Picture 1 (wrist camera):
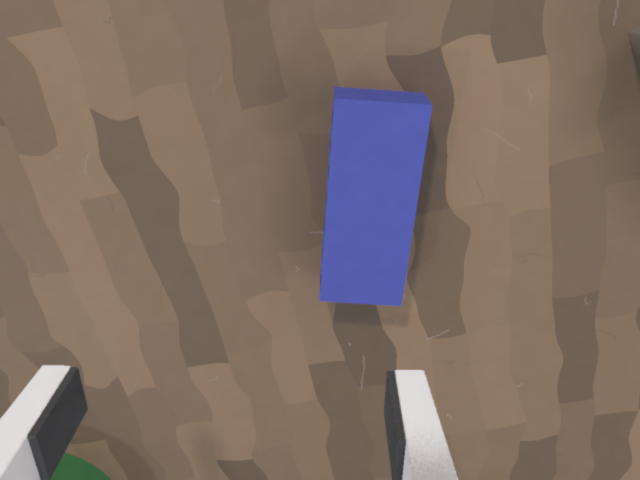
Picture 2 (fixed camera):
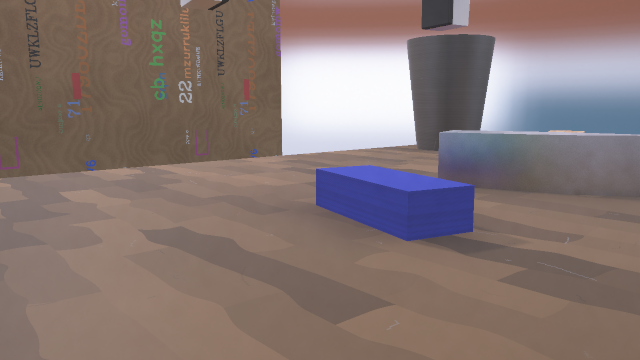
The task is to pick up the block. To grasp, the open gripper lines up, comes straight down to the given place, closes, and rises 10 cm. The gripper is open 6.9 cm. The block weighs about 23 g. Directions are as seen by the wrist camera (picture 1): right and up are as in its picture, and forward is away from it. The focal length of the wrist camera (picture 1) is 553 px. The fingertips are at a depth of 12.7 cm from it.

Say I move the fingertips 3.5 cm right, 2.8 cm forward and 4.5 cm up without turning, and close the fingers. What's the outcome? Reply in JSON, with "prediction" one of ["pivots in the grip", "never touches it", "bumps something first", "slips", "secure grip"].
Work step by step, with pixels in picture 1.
Open fingertips: (250, 200) and (498, 202)
Their height above the table: 2.0 cm
Way in: clear.
Between the pads: nothing. They close 0.4 cm short of it.
Answer: {"prediction": "never touches it"}

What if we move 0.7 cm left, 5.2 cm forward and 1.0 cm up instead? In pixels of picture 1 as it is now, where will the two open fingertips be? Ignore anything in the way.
(129, 312) and (342, 315)

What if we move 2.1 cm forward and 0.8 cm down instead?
(117, 396) and (375, 400)
